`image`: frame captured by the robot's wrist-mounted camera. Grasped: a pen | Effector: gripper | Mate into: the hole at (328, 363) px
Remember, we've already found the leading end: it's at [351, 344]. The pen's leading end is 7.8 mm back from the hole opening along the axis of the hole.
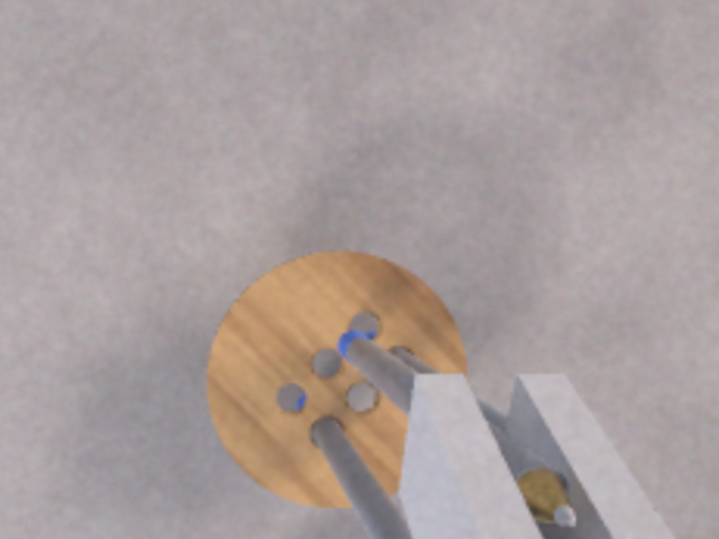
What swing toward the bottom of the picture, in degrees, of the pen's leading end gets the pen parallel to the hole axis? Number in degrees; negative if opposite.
0.0
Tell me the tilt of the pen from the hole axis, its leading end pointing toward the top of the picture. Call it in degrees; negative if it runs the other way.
0.0
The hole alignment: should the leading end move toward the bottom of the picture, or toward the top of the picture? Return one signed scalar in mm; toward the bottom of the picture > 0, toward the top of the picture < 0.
6.8
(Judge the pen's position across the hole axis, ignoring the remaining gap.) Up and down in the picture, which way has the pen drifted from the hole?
Up
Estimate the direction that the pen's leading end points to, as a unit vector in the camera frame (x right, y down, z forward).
[-0.02, -0.15, 0.99]
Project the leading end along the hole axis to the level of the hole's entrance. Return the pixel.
[346, 340]
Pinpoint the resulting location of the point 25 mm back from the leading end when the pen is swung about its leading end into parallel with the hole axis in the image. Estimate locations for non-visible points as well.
[369, 359]
